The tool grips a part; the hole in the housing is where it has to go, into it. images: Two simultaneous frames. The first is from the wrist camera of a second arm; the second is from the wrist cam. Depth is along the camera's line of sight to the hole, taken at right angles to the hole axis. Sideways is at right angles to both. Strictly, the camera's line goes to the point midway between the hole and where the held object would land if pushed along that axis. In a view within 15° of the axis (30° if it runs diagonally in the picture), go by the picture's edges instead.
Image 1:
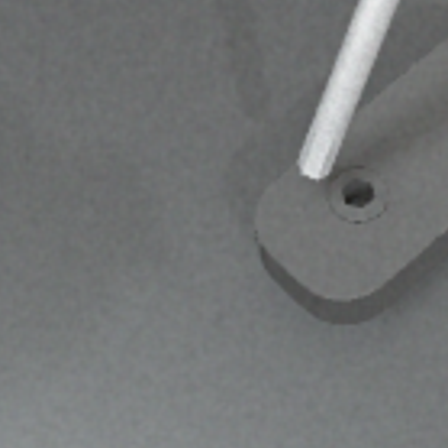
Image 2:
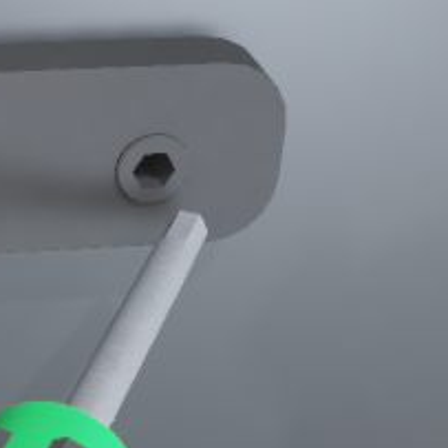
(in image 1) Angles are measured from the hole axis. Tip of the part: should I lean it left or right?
Right.
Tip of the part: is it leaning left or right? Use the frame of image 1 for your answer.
Left.
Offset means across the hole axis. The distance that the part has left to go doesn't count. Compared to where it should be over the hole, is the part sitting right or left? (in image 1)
left
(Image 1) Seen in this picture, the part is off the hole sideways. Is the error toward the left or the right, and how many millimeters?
Toward the left, 9 mm
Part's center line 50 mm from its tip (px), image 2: x=100, y=390
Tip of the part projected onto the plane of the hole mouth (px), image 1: x=314, y=184
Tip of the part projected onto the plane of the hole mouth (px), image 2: x=179, y=210
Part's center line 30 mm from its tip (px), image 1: x=361, y=44
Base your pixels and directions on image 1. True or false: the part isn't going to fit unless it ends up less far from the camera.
True
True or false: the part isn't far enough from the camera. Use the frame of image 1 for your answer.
False
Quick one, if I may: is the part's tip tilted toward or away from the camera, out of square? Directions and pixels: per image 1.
Toward
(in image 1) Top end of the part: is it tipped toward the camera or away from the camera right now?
away
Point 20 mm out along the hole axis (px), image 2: x=187, y=231
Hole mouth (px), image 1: x=358, y=193
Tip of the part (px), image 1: x=312, y=169
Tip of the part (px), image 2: x=188, y=226
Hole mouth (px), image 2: x=154, y=170
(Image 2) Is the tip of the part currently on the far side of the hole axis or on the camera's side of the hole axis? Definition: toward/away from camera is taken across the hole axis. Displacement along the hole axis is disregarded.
Far side
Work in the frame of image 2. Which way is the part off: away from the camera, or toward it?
away
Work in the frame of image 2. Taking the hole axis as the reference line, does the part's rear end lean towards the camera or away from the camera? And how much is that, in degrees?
Towards, 16°
